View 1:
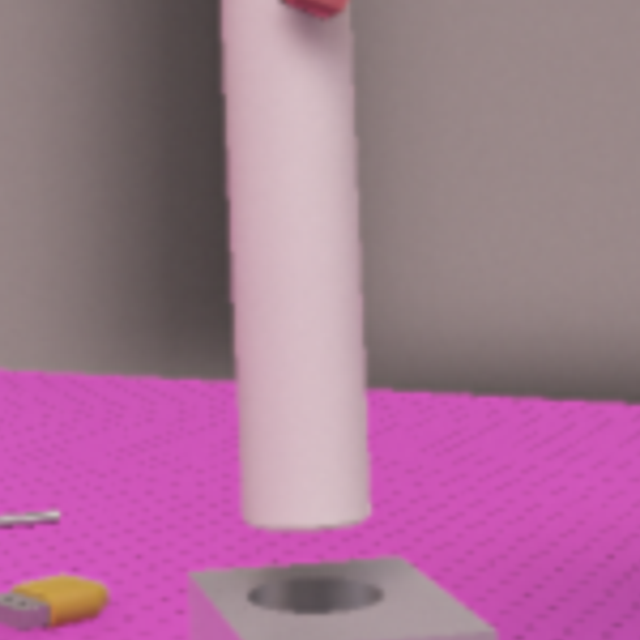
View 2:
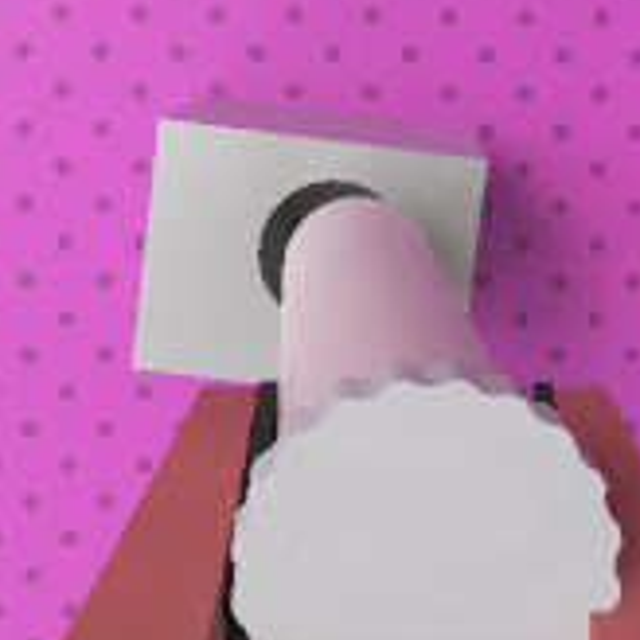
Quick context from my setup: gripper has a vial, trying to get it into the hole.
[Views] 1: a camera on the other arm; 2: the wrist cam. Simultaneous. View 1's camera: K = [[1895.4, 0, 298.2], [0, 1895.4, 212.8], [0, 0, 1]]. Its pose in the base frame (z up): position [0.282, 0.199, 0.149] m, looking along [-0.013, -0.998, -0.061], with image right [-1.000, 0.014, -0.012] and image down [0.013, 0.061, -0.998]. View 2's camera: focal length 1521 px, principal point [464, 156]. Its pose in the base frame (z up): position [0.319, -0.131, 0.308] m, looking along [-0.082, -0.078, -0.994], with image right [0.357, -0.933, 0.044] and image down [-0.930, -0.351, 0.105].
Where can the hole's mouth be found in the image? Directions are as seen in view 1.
[315, 595]
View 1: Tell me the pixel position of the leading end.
[306, 521]
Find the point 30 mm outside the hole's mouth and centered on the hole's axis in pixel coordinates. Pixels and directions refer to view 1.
[313, 429]
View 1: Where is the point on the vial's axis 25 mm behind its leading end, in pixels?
[301, 383]
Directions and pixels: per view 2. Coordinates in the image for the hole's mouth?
[333, 254]
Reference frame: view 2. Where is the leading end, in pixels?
[357, 269]
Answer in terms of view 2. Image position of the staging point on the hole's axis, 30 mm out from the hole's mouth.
[324, 289]
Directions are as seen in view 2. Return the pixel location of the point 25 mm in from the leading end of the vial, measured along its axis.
[365, 300]
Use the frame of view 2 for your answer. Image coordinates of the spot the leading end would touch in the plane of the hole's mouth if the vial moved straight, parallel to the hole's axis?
[359, 255]
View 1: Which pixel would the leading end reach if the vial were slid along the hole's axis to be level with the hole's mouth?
[307, 589]
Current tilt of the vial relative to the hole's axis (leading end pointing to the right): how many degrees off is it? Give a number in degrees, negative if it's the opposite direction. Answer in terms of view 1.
2
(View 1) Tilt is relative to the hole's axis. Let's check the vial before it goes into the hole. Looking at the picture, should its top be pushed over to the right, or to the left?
Right
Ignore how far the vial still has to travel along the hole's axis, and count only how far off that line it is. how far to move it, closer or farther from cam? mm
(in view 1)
closer, 4.1 mm
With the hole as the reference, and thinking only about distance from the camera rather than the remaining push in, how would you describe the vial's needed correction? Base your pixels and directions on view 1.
Closer to the camera
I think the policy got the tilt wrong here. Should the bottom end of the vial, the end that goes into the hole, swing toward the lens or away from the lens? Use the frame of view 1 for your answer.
away
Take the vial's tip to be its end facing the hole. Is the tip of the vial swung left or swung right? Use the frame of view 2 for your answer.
It's swung left.
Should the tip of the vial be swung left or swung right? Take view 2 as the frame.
It should be swung right.
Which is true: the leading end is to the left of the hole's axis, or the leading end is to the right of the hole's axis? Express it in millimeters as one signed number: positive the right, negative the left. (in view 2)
4.3
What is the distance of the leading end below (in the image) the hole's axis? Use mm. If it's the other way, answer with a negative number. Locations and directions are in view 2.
0.2
